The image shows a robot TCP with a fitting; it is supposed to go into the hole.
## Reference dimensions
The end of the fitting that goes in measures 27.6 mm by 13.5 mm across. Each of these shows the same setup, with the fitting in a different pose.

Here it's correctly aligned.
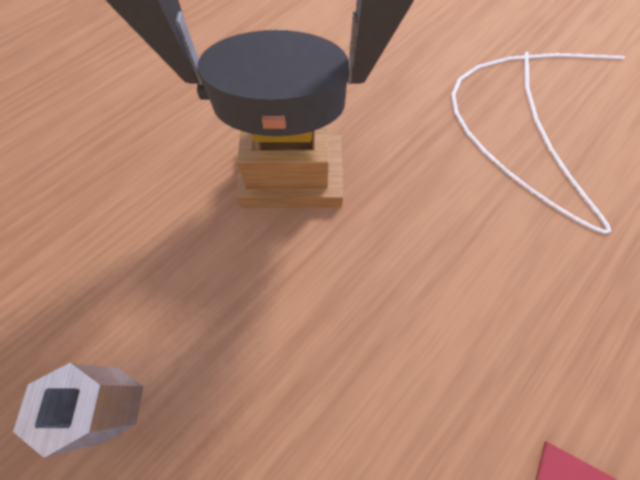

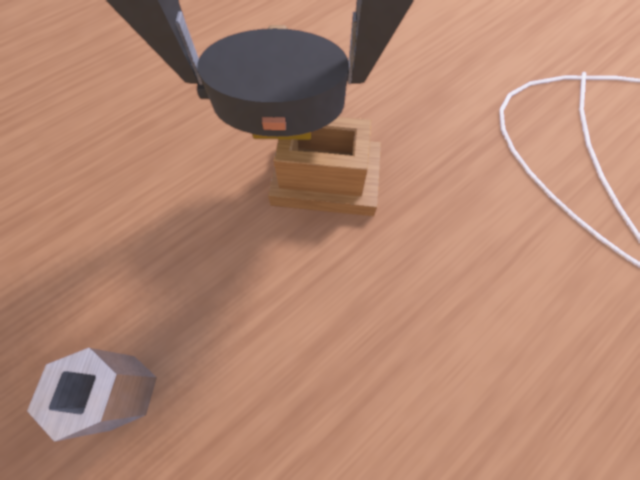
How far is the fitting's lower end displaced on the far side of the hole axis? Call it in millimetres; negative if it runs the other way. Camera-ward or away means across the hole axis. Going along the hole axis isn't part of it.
7.4
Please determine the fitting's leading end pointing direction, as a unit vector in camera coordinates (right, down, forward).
[-0.01, 0.35, 0.94]

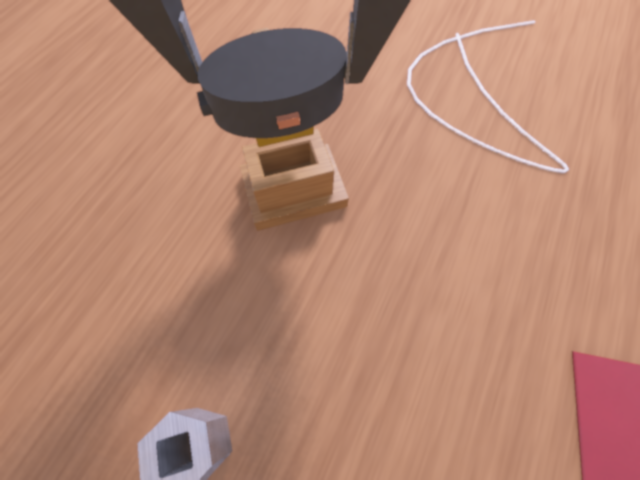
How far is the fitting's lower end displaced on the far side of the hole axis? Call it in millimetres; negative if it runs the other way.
0.2
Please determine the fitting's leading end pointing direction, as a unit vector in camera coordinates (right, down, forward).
[0.00, 0.39, 0.92]

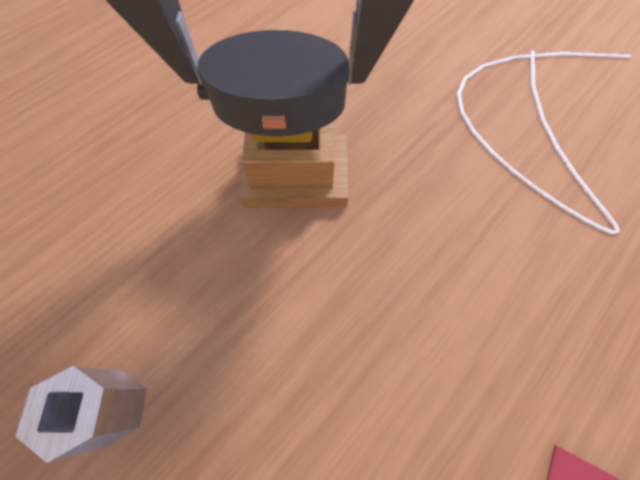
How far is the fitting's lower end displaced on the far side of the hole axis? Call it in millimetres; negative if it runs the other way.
1.6
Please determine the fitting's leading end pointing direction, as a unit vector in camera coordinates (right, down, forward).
[0.00, 0.40, 0.92]
